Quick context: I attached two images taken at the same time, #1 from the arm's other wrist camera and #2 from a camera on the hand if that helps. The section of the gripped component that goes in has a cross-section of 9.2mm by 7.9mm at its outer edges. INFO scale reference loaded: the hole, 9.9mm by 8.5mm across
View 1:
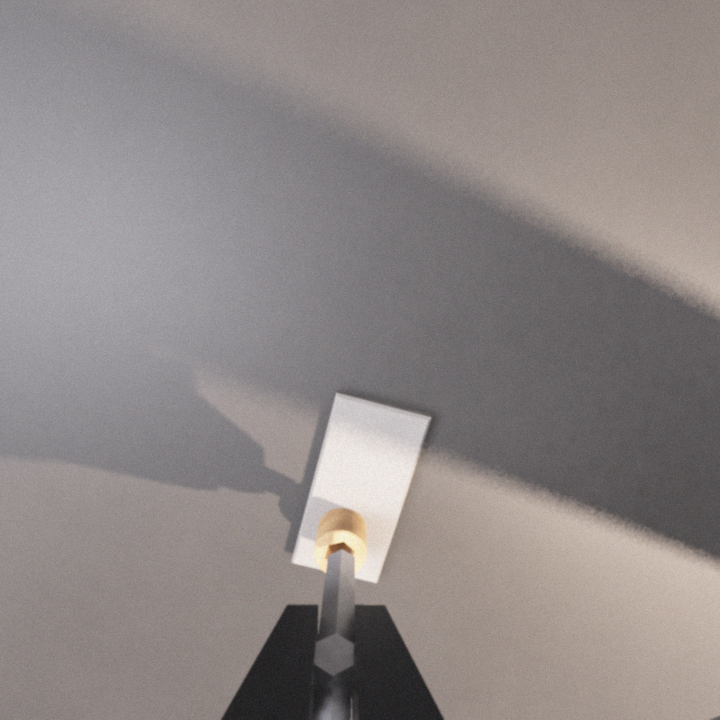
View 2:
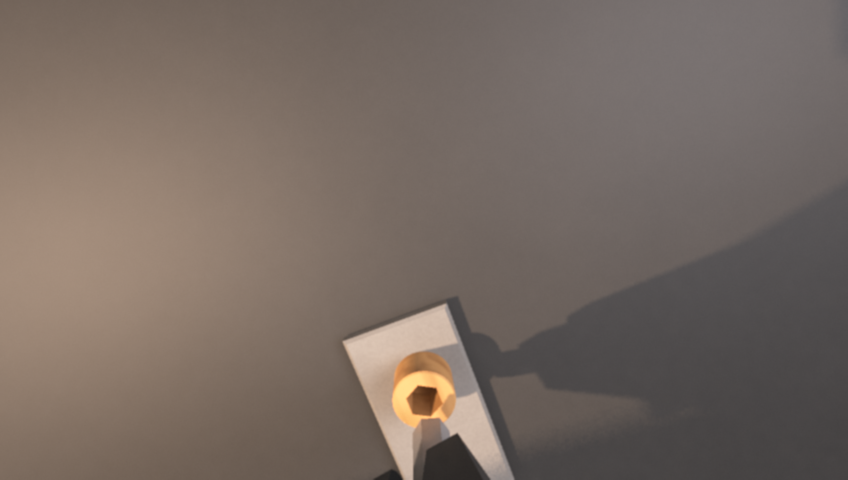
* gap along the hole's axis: 7.4 mm
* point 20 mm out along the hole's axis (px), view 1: (334, 609)
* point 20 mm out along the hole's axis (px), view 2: (426, 451)
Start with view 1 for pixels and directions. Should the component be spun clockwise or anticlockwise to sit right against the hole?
clockwise
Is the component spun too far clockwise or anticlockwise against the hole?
anticlockwise
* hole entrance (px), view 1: (339, 554)
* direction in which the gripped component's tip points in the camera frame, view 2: [-0.04, -0.23, 0.97]
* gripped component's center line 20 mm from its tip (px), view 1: (337, 621)
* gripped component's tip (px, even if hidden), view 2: (430, 430)
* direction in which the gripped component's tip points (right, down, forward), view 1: [0.00, -0.19, 0.98]
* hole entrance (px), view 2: (424, 401)
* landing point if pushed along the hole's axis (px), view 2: (429, 413)
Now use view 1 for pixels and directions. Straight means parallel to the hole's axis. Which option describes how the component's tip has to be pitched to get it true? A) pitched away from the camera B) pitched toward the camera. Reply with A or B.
B
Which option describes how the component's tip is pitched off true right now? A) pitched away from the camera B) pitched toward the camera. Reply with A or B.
A
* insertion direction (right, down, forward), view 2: [-0.03, -0.20, 0.98]
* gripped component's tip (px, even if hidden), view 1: (341, 561)
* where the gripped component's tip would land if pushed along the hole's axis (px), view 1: (342, 544)
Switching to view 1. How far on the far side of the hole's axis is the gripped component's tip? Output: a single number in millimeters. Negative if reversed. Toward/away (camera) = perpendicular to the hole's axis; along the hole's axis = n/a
-3.8
